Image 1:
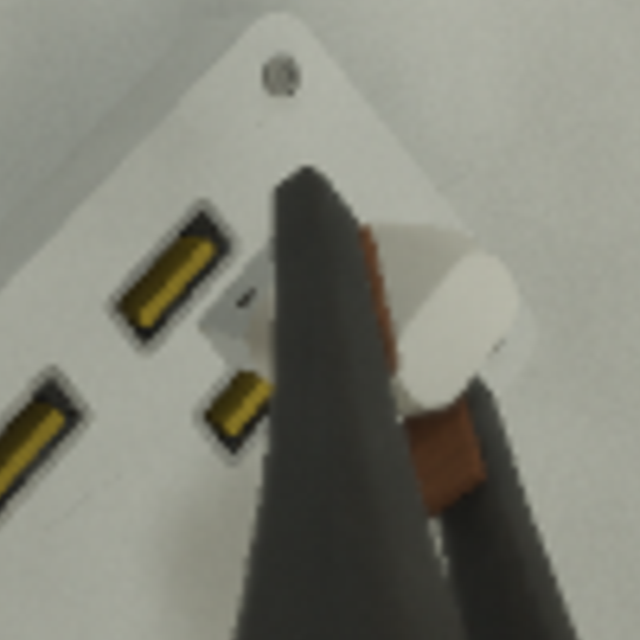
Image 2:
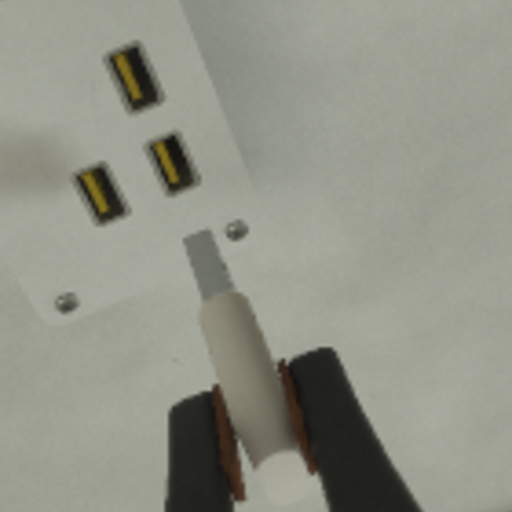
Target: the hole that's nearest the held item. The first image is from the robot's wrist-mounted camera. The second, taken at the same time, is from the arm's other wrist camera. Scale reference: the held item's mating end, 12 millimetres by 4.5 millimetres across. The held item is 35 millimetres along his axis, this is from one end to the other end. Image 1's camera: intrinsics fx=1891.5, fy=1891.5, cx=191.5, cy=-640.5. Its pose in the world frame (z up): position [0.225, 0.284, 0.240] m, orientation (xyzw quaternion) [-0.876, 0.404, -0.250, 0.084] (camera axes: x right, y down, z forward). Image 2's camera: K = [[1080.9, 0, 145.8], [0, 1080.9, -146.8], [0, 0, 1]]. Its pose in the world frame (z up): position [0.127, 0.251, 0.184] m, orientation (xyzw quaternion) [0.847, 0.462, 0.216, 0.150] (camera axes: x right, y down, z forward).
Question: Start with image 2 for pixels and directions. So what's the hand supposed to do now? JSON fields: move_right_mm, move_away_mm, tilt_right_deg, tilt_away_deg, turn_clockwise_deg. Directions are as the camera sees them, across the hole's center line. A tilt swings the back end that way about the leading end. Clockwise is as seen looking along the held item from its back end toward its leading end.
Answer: {"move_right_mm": -0.1, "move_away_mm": 0.0, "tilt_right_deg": 0, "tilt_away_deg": 0, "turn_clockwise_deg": 0}

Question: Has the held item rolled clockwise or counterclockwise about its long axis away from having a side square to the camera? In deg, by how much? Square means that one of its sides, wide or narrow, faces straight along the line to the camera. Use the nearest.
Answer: counterclockwise, 3.3°
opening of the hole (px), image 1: [174, 276]
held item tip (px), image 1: [257, 290]
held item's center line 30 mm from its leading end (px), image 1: [422, 321]
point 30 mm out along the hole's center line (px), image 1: [307, 301]
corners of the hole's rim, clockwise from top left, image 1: [202, 207], [233, 246], [145, 346], [113, 306]
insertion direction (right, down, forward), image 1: [-0.37, 0.35, 0.86]
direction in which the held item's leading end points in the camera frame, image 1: [-0.37, 0.35, 0.86]
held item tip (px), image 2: [206, 256]
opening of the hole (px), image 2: [172, 164]
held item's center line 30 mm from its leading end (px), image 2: [271, 439]
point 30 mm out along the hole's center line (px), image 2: [224, 311]
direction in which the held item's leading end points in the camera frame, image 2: [-0.23, -0.46, 0.86]
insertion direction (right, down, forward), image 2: [-0.23, -0.45, 0.86]
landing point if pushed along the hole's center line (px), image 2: [173, 164]
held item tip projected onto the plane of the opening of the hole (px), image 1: [173, 274]

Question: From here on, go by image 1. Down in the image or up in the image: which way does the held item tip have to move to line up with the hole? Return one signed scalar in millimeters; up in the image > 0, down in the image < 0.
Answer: -0.1
